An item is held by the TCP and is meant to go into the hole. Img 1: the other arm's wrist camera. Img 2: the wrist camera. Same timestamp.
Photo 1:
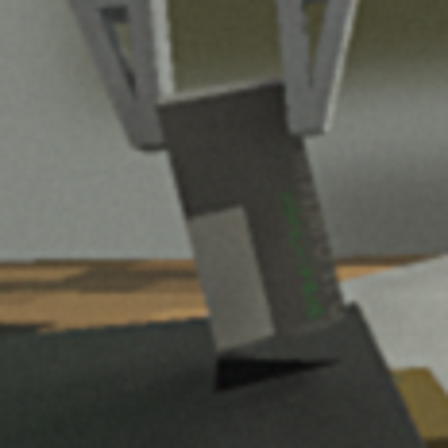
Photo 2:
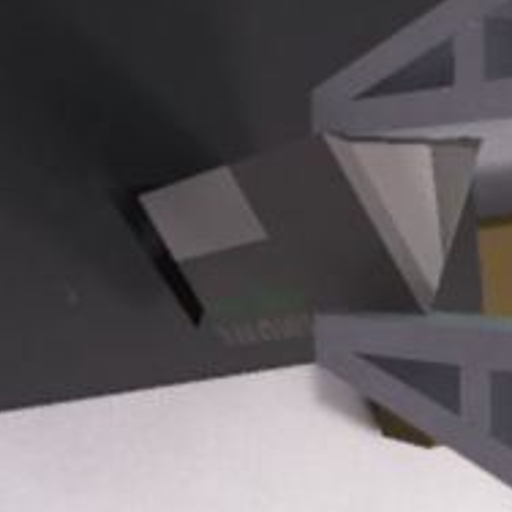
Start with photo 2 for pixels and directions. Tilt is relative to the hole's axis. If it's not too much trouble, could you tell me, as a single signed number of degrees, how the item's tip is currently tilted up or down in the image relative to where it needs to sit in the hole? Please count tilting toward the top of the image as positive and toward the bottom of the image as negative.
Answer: -10°
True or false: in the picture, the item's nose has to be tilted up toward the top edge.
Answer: True
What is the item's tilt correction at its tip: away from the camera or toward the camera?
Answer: The tip needs 7° away from the camera.
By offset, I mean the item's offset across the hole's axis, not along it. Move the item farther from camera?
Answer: No
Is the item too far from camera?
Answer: Yes
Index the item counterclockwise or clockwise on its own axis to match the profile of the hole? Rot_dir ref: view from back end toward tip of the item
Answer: counterclockwise
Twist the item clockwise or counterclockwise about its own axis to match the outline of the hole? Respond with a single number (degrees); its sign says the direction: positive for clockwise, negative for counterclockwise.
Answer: -5
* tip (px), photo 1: x=269, y=340
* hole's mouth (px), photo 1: x=257, y=370
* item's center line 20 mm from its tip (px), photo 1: x=227, y=176
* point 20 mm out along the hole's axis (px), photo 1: x=241, y=202
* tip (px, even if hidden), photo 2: x=211, y=247
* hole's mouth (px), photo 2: x=188, y=231
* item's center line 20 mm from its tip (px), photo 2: x=339, y=214
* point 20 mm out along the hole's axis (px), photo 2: x=289, y=233
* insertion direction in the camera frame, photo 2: [-0.35, 0.01, 0.94]
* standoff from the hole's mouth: 3 mm
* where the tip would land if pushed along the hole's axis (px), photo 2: x=196, y=247
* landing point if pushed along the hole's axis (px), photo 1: x=271, y=367
